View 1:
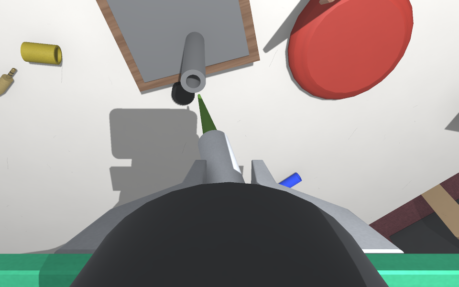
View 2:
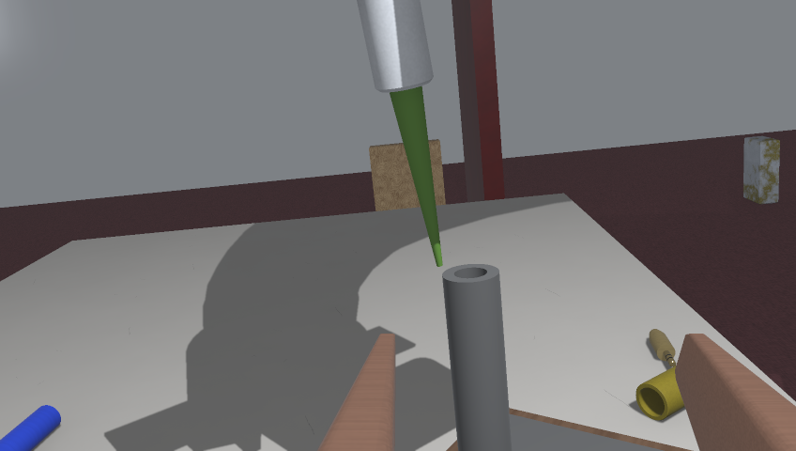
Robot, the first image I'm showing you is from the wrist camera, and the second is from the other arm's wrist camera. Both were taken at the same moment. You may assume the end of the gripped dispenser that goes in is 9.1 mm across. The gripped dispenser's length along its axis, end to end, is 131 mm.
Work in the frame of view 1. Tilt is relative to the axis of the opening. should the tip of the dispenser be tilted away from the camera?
no
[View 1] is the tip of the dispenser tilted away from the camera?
yes
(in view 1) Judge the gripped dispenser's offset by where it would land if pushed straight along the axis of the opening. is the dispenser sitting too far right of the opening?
yes
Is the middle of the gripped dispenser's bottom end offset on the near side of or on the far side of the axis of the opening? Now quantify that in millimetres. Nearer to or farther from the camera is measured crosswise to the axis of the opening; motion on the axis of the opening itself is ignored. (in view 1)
9.0 mm to the far side
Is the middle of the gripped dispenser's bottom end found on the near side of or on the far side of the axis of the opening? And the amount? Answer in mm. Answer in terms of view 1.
9.0 mm to the far side
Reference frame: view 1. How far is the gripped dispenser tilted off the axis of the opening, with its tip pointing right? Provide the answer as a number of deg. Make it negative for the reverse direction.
-7.9
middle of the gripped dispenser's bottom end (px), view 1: (198, 95)
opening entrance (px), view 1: (193, 81)
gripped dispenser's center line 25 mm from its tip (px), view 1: (204, 114)
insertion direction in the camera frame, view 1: [-0.08, -0.60, 0.80]
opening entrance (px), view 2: (470, 272)
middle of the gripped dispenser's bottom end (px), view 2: (439, 265)
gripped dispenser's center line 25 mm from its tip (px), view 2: (424, 185)
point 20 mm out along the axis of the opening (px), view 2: (465, 205)
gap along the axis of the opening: 1.5 mm
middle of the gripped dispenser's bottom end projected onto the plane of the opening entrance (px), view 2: (440, 270)
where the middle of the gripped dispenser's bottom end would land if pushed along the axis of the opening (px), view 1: (198, 94)
